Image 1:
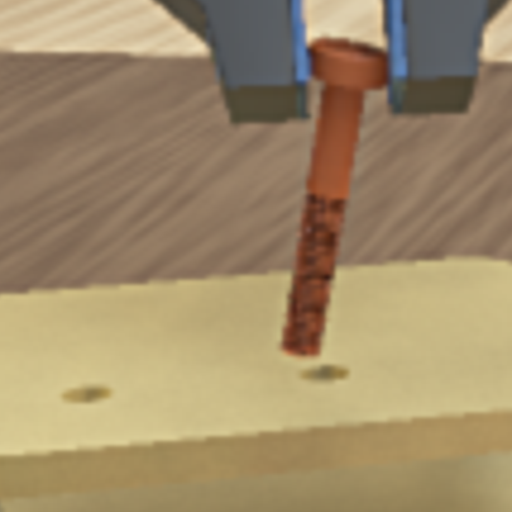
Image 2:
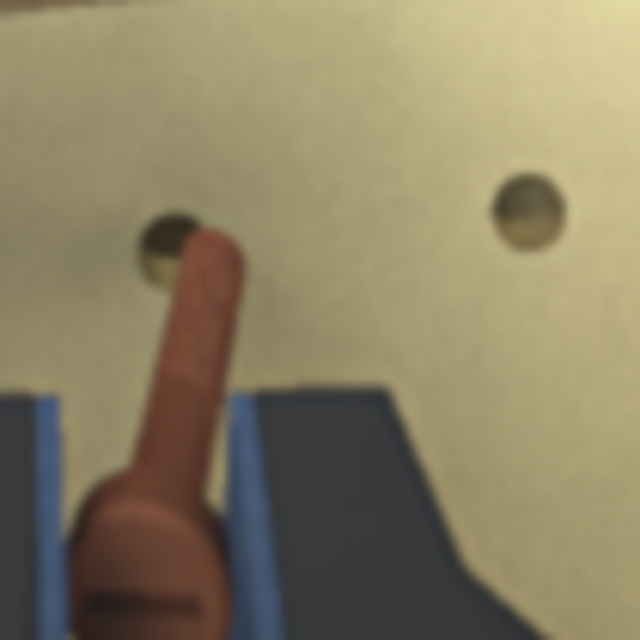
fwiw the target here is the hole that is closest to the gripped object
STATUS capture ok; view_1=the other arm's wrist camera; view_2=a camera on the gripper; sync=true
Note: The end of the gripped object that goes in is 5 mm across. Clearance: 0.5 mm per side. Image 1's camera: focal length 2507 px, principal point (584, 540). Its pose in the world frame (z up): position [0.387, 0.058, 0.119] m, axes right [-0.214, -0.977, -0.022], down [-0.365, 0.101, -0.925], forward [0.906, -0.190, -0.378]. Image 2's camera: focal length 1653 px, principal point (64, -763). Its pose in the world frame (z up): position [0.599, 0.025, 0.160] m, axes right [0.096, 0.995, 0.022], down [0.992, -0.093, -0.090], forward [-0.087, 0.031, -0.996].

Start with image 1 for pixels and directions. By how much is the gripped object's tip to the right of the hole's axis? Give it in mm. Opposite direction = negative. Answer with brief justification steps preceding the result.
Leading end at (300, 351), hole at (325, 373)
Gap along the axis ≈ 3.1 mm
Pushed straight in, it lands at (302, 377)
Its miss has a component of 23.3 px to the left
Scale that way ≈ 8.67 px/mm
Offset = 23.3 / 8.67 = 2.7 mm
Answer: -2.7
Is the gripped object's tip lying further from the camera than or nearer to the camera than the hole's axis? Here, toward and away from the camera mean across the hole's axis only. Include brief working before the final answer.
Image 1: leading end at (300, 351), hole at (325, 373)
Image 2: leading end at (214, 261), hole at (175, 252)
Let g be the gap along the axis, d the offset away from image 1's camera, and s the offset to the right in image 1
s ≈ -2.7 mm
In image 1 it looks 2.7 mm out along the axis: 0.95 g + 0.31 d = 2.7
In image 2 it looks 1.0 mm out along the axis: 0.45 g + 0.88 d - 0.15 s = 1.0
Solving: g = 3.1 mm, d = -0.9 mm
Answer: nearer
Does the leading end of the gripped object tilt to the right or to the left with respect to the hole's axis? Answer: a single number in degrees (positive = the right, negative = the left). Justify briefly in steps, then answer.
Leading end at (300, 351)
30 mm back along its center line: (342, 100)
If it were straight, that would be at (282, 95)
The difference has a component of 59.2 px to the right
At about 9.06 px/mm, that's 59.2 / 9.06 = 6.5 mm
Its rear end leans asin(6.5 / 30) = 13° that way, so its leading end points to the left
Answer: -13
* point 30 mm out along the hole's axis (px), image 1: (308, 120)
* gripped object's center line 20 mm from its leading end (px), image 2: (180, 423)
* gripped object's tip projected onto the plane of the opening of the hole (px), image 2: (210, 240)
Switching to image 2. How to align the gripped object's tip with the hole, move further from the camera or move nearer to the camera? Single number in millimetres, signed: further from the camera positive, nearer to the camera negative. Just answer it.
0.3
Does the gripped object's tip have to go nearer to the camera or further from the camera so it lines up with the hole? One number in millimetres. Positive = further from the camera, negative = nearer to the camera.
0.3
